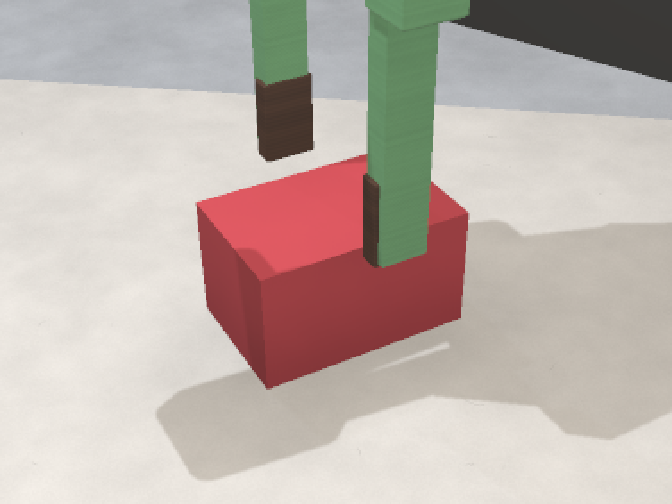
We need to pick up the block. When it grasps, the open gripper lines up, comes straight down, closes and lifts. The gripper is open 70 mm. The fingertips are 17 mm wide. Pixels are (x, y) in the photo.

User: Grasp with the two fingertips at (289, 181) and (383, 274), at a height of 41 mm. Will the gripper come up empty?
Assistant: No.
